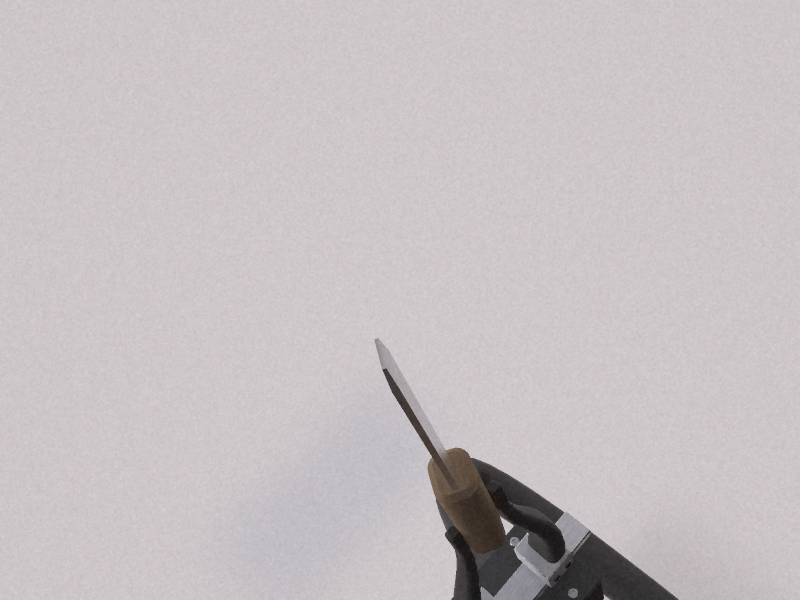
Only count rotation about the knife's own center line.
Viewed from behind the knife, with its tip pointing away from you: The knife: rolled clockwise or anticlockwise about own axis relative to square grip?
Anticlockwise
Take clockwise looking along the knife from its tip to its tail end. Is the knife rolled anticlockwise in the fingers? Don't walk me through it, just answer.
No
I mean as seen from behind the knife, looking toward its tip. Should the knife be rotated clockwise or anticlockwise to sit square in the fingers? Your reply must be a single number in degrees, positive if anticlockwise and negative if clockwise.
-30
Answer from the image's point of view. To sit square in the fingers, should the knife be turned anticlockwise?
Yes
